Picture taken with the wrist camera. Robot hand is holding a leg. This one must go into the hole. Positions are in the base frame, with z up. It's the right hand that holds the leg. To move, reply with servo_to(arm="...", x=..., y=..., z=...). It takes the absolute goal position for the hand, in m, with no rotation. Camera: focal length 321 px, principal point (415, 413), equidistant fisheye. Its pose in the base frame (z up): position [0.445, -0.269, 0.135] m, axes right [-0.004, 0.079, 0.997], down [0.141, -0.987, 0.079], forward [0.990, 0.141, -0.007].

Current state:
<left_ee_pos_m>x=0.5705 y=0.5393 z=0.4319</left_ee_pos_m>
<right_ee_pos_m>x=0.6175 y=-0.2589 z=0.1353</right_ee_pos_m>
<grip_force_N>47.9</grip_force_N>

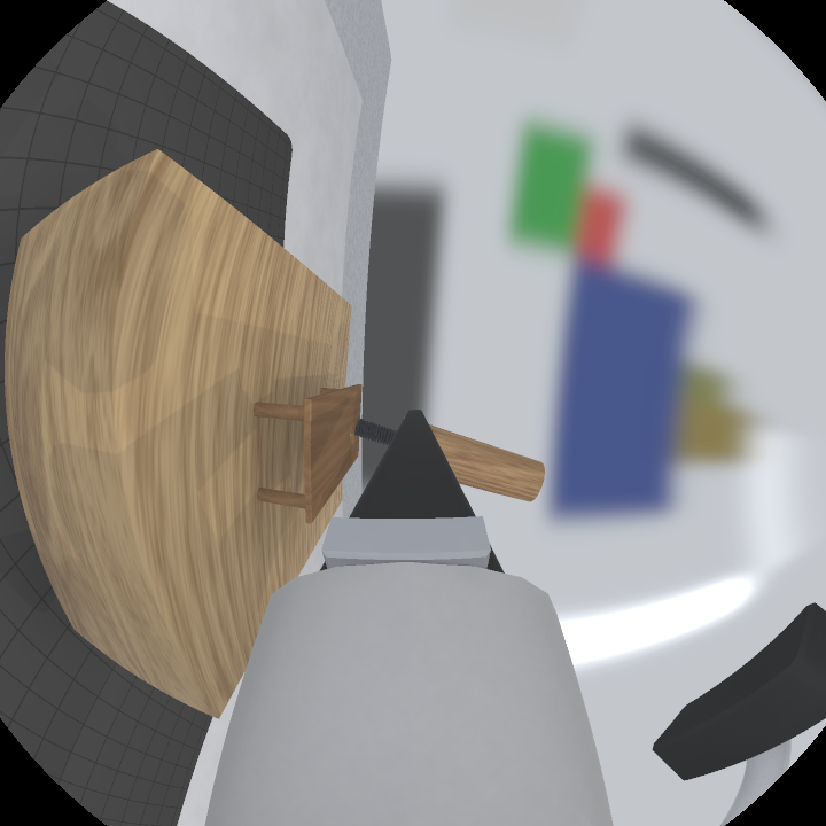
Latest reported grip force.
47.9 N
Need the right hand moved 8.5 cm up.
servo_to(arm="right", x=0.6175, y=-0.2589, z=0.2203)
